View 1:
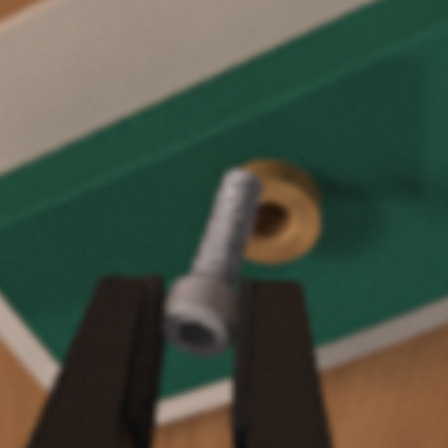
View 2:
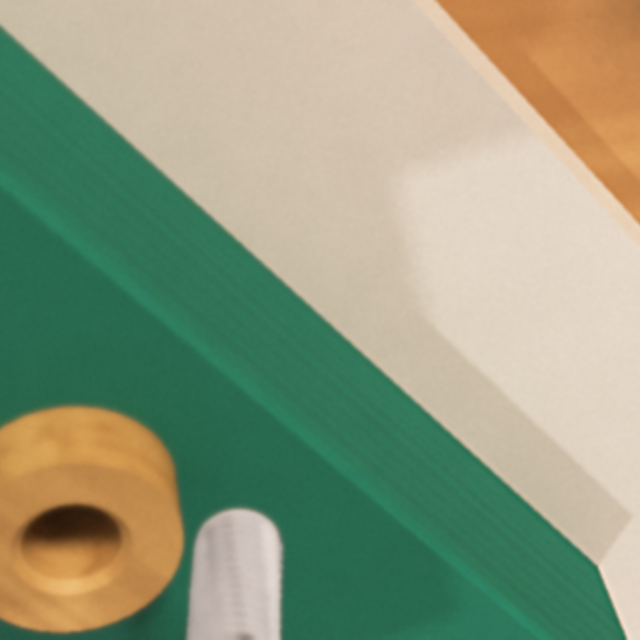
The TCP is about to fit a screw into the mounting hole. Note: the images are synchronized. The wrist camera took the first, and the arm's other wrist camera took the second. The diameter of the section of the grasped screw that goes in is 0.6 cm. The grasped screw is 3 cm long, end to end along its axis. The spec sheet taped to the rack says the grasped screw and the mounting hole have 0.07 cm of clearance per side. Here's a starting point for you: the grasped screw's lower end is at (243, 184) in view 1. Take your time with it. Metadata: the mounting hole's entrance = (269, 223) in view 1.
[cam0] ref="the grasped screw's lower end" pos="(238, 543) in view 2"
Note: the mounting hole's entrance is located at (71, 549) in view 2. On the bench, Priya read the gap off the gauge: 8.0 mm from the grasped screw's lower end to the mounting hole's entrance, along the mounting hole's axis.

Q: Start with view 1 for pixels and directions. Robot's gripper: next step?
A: Tilt the screw's back end 8 degrees right and 7 degrees to the near side, pivoting on its tip. Shift the screw 4.3 mm right and 12.1 mm to the far side. Then slide it straight in.
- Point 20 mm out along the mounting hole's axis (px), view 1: (265, 302)
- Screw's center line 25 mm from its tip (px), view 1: (204, 306)
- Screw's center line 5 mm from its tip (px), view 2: (236, 588)
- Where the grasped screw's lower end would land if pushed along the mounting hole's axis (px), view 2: (226, 469)
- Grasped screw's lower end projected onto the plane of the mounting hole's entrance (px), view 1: (246, 156)
